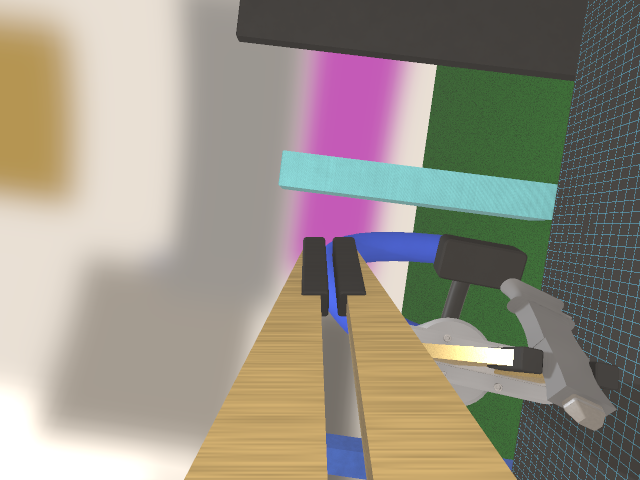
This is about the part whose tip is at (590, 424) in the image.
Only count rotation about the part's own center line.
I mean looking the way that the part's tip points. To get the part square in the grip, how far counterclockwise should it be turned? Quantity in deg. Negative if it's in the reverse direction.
-17
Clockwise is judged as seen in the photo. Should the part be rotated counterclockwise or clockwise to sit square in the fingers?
counterclockwise
